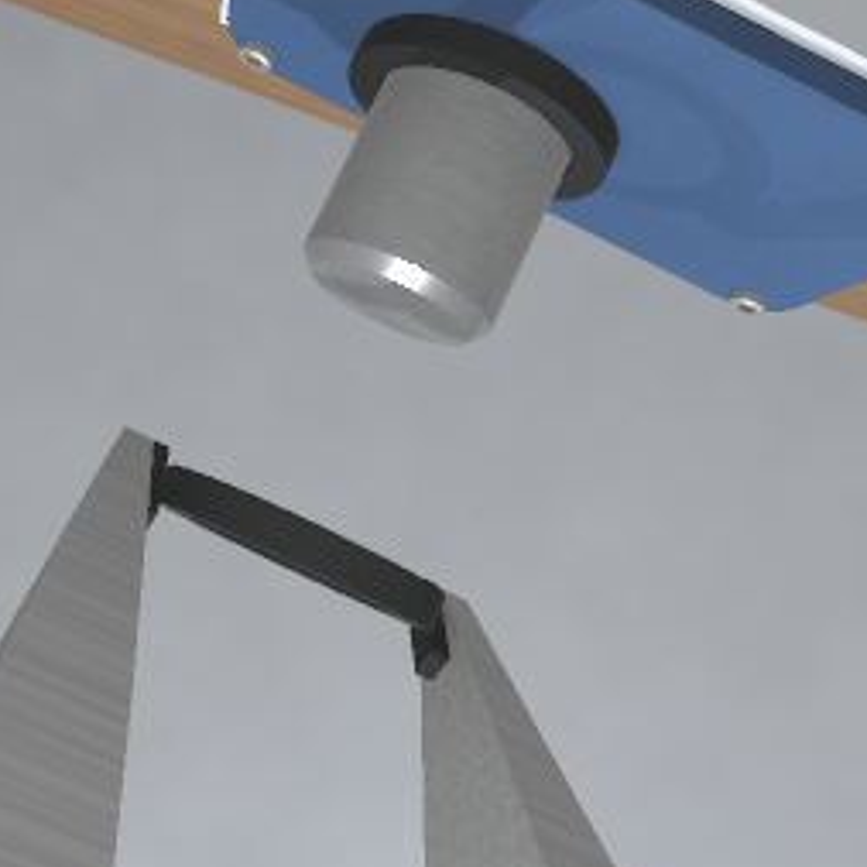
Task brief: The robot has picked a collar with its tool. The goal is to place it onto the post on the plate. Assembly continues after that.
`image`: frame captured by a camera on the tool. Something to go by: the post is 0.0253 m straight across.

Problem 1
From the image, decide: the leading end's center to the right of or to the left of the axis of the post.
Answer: Right
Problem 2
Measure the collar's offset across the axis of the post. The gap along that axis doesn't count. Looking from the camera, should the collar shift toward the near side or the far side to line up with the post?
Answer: Far side
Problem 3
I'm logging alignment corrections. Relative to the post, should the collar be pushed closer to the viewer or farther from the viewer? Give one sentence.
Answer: It should be pushed farther from the viewer.
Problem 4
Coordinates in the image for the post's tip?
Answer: (388, 304)
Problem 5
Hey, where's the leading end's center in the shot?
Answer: (306, 529)
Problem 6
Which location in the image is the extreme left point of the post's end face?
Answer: (310, 267)
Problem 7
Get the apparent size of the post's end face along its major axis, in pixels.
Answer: 173 px
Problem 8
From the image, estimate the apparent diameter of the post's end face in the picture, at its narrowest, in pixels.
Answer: 45 px
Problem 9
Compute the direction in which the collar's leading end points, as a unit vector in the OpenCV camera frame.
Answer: [0.43, -0.89, 0.17]
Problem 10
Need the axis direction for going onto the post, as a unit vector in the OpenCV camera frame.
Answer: [0.43, -0.88, 0.18]
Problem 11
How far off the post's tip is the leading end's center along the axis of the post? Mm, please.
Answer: 29.5 mm
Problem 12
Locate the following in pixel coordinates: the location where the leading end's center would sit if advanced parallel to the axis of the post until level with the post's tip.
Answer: (412, 305)
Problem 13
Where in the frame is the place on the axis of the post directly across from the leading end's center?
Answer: (284, 522)
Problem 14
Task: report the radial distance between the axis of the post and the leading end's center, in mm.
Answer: 5.2 mm
